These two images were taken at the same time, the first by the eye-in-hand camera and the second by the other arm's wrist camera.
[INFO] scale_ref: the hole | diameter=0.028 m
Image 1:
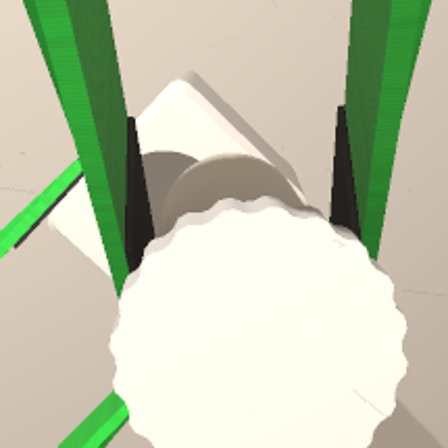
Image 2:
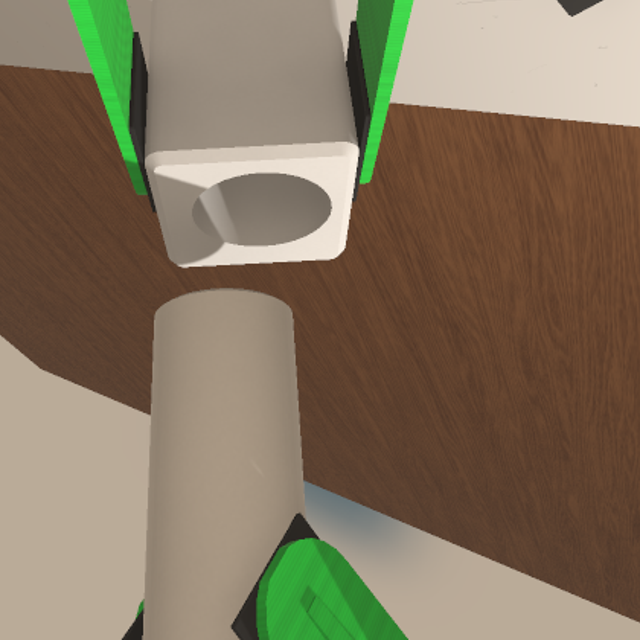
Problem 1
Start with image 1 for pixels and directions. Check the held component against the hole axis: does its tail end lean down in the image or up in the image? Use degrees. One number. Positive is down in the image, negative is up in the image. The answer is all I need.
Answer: -1
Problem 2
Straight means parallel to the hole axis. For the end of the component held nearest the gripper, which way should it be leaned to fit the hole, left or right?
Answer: left
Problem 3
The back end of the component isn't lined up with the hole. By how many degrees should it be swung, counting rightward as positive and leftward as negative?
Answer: -2°
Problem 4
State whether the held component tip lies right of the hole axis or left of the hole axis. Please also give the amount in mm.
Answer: right, 14.0 mm
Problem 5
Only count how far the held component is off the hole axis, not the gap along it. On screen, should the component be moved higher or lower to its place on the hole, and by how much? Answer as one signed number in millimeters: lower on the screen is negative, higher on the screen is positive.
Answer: -2.0 mm
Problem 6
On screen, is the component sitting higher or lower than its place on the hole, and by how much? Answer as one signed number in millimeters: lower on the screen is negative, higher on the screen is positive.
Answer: +2.0 mm
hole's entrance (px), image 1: (165, 216)
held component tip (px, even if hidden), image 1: (231, 222)
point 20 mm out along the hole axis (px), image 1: (159, 236)
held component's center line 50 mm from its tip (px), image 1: (243, 279)
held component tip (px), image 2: (223, 313)
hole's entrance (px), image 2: (262, 212)
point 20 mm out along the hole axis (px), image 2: (267, 304)
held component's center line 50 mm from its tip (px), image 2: (227, 598)
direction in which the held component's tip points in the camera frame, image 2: [-0.04, -0.85, 0.53]
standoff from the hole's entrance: 16.3 mm
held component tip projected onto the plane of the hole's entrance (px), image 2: (222, 241)
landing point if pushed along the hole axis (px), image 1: (231, 207)
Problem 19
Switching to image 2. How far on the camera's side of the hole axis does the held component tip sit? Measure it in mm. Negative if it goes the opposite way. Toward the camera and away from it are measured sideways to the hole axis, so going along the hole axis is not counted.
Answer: -11.3
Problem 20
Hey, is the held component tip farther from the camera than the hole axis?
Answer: yes
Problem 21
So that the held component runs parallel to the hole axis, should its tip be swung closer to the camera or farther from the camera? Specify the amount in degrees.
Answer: farther, 2 deg
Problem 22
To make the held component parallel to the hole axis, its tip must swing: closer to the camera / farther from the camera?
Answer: farther
